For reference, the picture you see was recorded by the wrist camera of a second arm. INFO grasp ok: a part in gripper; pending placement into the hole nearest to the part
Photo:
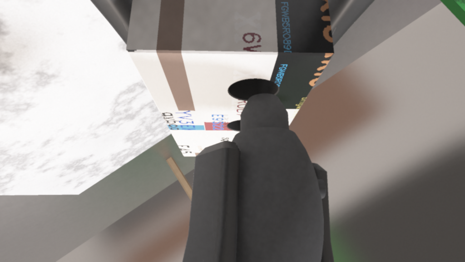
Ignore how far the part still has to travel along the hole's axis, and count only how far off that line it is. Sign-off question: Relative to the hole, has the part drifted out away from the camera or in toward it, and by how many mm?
Out away from the camera, 1.7 mm
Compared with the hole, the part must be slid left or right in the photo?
Left
